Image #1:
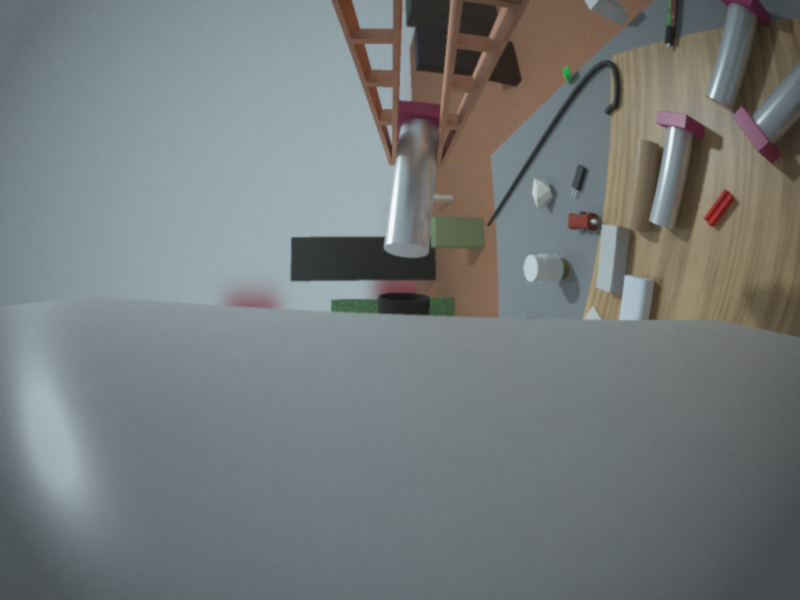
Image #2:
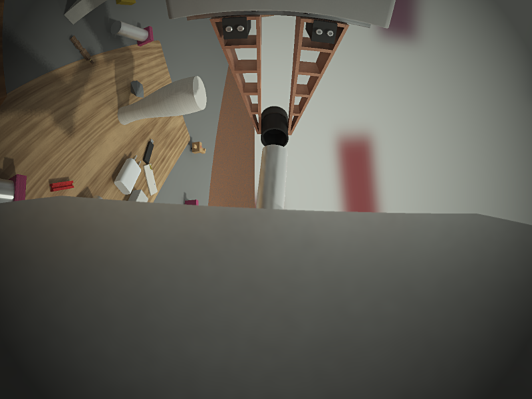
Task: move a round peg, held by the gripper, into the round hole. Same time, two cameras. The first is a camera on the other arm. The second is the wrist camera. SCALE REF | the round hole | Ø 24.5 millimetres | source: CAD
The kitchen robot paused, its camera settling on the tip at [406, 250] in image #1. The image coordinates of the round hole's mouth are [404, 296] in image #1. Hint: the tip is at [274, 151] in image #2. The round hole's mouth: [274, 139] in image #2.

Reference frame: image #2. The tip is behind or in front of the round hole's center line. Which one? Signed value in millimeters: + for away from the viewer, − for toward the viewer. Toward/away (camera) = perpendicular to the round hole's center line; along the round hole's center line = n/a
-5.6

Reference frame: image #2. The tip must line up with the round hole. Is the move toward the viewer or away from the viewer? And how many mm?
Away, 5.6 mm

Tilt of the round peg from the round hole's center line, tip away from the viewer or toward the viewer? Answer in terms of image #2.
Toward

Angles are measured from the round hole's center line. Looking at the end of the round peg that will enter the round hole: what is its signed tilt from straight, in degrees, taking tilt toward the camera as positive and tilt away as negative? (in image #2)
21°

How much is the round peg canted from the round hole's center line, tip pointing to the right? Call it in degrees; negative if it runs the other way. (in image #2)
5
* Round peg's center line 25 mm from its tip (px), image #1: [411, 206]
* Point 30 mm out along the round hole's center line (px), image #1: [406, 240]
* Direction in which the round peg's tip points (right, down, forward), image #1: [-0.11, 0.97, -0.20]
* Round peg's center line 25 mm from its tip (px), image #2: [272, 176]
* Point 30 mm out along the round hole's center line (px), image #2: [274, 159]
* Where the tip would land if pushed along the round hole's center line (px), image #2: [274, 134]
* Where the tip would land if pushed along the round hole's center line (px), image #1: [404, 298]

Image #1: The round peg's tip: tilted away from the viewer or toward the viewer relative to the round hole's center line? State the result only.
Toward

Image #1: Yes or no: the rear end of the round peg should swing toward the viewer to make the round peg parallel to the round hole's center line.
Yes
